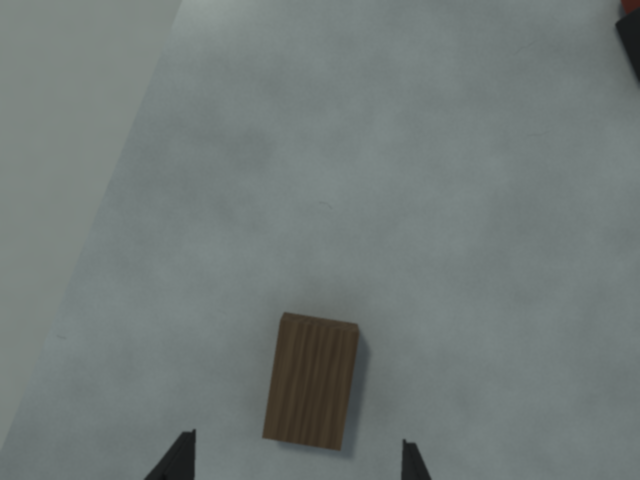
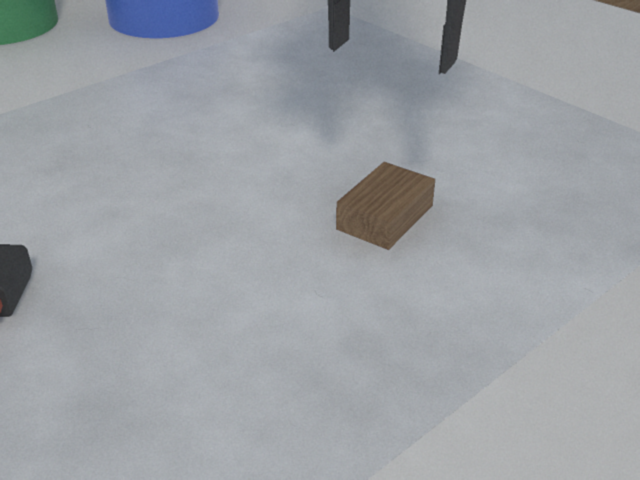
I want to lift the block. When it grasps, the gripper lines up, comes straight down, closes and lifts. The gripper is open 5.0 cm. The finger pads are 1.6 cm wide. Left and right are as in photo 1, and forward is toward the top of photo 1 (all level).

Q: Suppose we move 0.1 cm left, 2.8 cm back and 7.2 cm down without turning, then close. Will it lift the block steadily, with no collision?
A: No.

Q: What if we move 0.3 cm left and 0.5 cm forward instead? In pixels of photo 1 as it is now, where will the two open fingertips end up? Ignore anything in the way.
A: (183, 442) and (389, 452)
